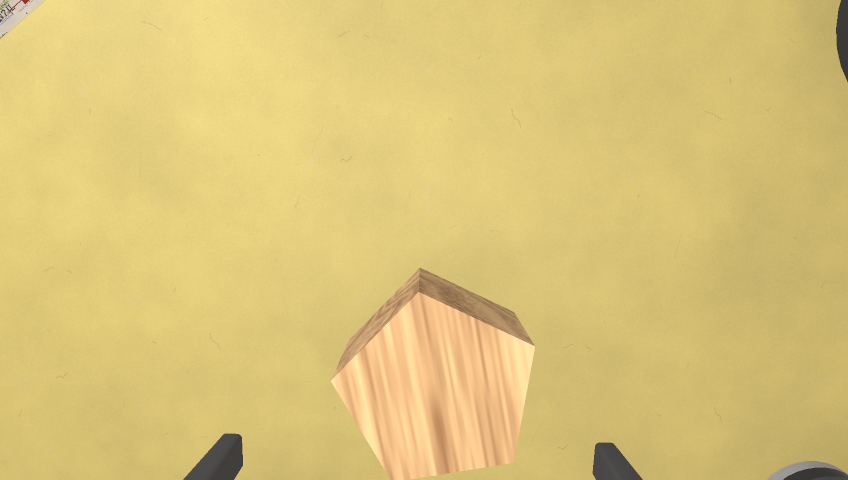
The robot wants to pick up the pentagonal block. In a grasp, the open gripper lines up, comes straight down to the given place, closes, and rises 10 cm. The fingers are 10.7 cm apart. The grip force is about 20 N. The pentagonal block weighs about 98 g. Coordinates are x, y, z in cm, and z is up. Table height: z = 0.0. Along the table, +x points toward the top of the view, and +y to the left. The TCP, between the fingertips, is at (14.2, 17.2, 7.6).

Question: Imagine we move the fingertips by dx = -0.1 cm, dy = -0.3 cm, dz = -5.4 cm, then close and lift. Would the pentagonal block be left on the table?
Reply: No

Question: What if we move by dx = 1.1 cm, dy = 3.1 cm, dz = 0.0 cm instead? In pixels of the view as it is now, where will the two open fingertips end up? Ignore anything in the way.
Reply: (136, 416) and (492, 425)

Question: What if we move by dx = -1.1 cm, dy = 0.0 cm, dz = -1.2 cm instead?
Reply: (259, 457) and (578, 465)

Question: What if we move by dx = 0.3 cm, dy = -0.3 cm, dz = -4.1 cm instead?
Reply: (292, 379) and (564, 386)

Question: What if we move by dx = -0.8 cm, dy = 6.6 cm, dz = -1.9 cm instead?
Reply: (76, 436) and (382, 443)
